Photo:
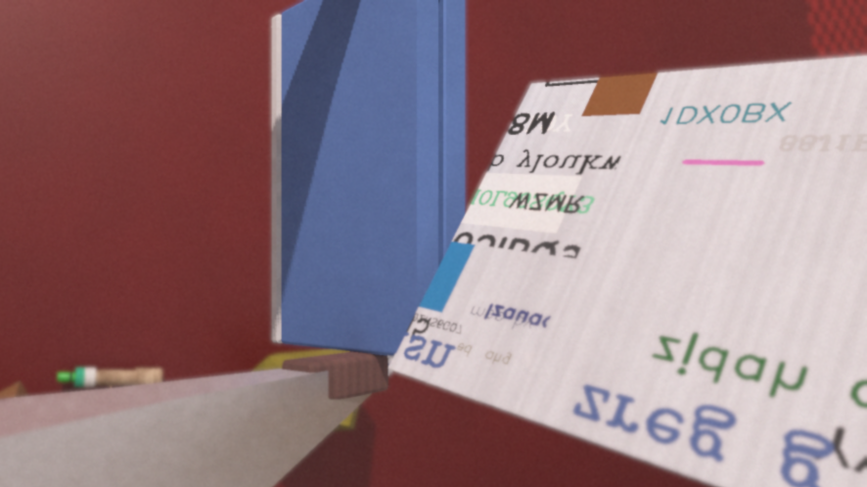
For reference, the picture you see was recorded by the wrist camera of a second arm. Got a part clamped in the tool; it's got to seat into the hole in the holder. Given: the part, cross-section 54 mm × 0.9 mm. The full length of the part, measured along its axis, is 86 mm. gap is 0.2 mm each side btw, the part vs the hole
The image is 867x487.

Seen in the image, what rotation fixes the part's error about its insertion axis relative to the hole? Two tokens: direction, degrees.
anticlockwise 30
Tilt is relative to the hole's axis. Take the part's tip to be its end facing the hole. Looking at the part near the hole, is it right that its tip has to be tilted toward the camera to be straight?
Yes
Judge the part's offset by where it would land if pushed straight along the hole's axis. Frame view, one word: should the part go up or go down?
up
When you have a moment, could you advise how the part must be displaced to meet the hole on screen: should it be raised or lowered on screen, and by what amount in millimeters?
Raised, 10.3 mm
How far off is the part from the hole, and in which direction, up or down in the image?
10.3 mm down
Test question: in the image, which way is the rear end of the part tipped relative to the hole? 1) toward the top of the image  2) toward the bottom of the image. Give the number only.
2
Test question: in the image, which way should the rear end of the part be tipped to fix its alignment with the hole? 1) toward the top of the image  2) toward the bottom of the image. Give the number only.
1
